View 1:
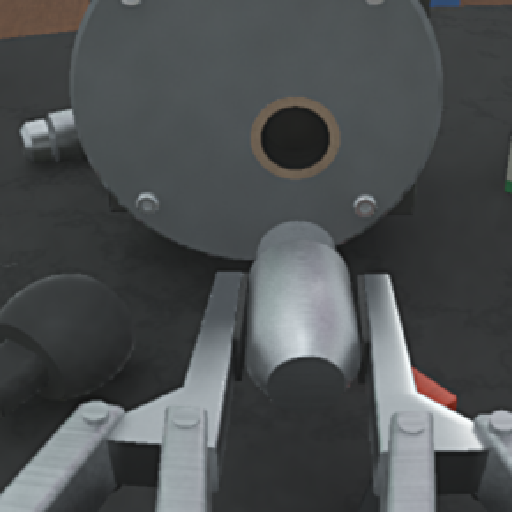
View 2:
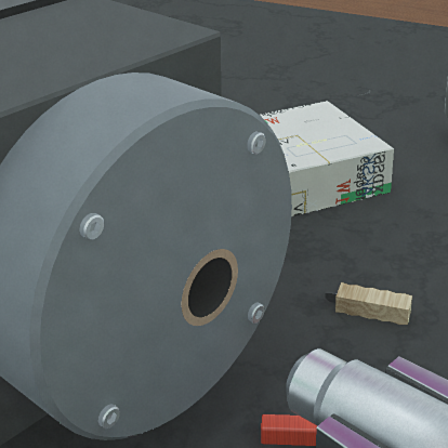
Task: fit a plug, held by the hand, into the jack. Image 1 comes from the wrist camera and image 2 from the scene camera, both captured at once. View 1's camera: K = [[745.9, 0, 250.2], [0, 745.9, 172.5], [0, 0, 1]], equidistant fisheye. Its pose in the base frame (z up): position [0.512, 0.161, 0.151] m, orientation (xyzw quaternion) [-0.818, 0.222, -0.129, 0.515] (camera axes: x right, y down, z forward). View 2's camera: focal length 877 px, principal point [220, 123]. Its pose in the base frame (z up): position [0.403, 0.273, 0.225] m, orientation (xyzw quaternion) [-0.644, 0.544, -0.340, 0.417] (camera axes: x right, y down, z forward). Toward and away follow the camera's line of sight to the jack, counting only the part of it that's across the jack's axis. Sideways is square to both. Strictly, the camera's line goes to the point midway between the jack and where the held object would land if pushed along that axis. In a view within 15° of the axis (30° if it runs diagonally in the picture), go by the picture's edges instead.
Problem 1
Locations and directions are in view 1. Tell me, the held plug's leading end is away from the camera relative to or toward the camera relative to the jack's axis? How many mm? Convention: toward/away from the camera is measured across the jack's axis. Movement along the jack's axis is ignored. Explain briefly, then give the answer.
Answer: View 1: leading end at [296, 249], jack at [295, 138]
View 2: leading end at [299, 376], jack at [210, 287]
Let g be the gap along the axis, d the offset away from view 1's camera, and s the offset to the right in view 1
s ≈ 0.1 mm
In view 1 it looks 26.2 mm out along the axis: 0.4 g + 0.92 d = 26.2
In view 2 it looks 33.4 mm out along the axis: 0.82 g + 0.41 d + 0.4 s = 33.4
Solving: g = 33.8 mm, d = 13.8 mm
Answer: 13.8 mm away
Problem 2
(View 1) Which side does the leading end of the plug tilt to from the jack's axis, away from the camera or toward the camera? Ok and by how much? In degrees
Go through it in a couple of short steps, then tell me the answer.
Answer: If it were straight, the plug would be seen about 32° from end-on
It's seen about 32° from end-on
Its back end leans 32 - 32 = 0°
Answer: 0°
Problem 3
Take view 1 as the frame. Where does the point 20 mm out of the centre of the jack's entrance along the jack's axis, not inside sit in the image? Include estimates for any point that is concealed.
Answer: [295, 171]
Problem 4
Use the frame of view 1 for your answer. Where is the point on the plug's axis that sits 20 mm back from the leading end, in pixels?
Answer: [299, 298]
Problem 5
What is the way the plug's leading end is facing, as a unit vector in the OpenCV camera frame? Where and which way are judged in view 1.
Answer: [0.01, -0.44, 0.90]
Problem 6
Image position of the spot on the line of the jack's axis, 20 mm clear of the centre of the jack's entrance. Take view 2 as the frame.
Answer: [262, 315]
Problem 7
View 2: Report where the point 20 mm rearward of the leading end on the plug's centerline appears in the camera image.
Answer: [361, 409]
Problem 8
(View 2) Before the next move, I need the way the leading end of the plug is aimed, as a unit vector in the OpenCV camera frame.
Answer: [-0.76, -0.26, 0.59]
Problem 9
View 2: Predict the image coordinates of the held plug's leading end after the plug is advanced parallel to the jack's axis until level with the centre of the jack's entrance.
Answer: [212, 325]
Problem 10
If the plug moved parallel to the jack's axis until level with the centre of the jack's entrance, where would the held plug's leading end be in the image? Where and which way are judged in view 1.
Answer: [295, 185]
